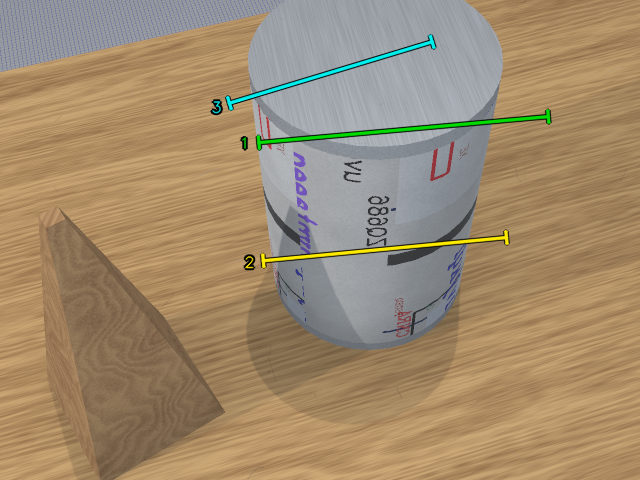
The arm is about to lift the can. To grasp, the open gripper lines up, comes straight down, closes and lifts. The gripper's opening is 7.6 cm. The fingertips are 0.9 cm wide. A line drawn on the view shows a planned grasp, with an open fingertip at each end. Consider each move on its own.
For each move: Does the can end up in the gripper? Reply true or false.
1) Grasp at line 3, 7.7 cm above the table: false
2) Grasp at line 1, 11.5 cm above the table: false
